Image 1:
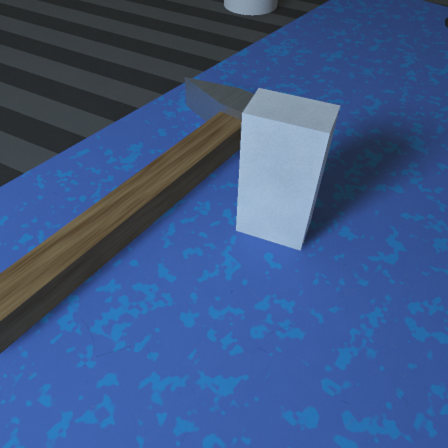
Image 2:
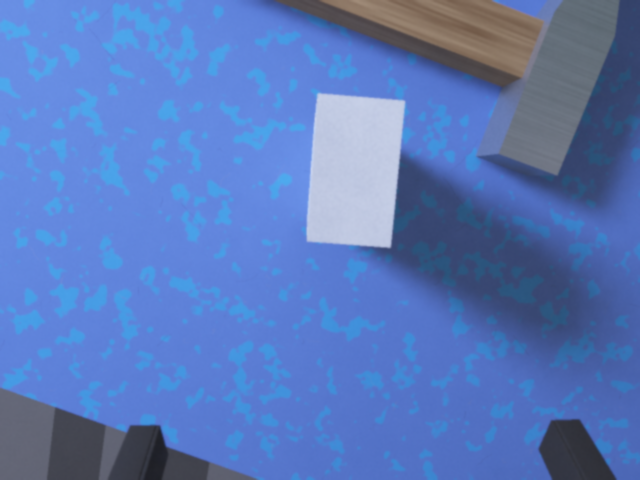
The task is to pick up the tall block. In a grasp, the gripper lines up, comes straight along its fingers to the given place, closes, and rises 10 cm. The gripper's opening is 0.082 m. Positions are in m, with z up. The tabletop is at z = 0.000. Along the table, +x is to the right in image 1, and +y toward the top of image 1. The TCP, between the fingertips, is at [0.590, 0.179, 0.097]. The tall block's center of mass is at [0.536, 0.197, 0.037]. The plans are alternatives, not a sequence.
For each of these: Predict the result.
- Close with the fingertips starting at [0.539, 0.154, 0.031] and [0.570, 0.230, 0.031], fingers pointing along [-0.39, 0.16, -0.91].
It's held firmly, and lifts cleanly.
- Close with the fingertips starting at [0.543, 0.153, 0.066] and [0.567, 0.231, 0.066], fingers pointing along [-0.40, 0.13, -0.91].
It's held firmly, and lifts cleanly.
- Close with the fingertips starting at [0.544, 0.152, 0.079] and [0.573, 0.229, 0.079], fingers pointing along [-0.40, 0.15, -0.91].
The fingers miss it, and close on air.
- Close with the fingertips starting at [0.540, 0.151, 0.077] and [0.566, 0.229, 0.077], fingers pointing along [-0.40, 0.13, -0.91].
The fingers miss it, and close on air.
